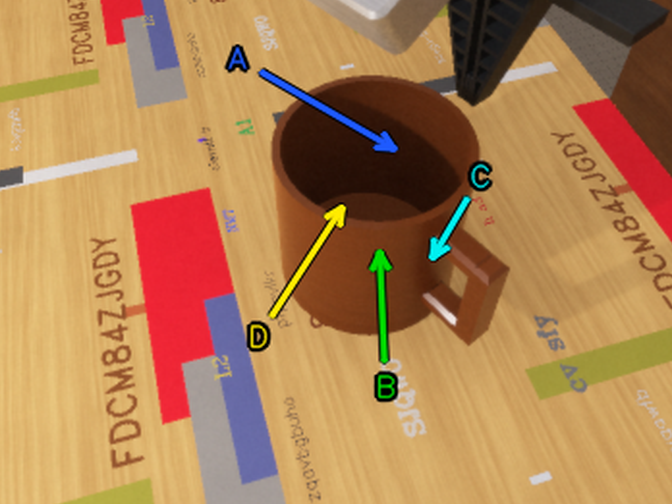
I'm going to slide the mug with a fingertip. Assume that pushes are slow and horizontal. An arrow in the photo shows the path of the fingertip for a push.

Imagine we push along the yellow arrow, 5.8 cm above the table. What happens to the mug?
It slides, and turns clockwise by about 15° (seen from above).

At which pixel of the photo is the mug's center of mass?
(378, 224)

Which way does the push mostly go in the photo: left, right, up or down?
up
